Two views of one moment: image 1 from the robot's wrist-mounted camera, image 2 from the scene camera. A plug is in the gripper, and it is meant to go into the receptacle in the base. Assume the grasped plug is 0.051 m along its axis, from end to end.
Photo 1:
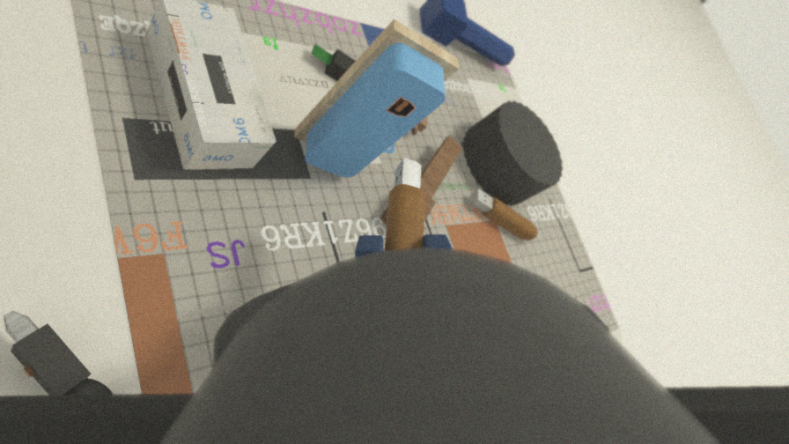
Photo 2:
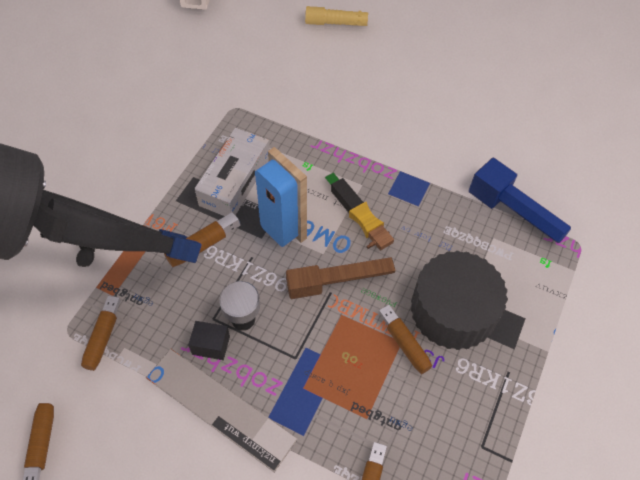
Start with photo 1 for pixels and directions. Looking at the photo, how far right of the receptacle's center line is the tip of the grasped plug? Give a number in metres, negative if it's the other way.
0.0019

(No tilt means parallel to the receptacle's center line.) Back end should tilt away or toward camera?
away

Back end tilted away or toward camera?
toward

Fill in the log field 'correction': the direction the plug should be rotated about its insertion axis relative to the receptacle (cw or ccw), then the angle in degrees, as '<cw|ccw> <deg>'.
cw 14.8

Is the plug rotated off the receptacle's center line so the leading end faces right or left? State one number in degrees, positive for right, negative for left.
4.3

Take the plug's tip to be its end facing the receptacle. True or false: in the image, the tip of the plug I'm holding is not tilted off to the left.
True
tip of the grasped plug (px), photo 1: [408, 166]
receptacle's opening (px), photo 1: [402, 108]
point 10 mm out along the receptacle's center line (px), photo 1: [402, 128]
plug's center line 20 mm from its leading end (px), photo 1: [406, 212]
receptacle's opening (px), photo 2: [270, 196]
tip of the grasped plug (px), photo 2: [236, 219]
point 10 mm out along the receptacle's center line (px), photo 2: [258, 204]
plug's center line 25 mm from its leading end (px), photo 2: [203, 239]
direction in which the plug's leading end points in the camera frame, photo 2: [0.80, -0.51, 0.32]
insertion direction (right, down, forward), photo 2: [0.74, -0.57, 0.36]
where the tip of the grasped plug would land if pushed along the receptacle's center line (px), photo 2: [270, 195]
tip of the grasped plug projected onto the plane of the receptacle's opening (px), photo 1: [406, 105]

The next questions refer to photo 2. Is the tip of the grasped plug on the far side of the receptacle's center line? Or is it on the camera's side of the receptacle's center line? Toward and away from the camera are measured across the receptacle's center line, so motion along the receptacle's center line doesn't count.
camera's side

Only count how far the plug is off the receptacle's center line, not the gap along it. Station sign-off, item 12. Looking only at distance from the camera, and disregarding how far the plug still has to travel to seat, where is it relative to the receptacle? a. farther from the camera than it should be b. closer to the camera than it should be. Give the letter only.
b
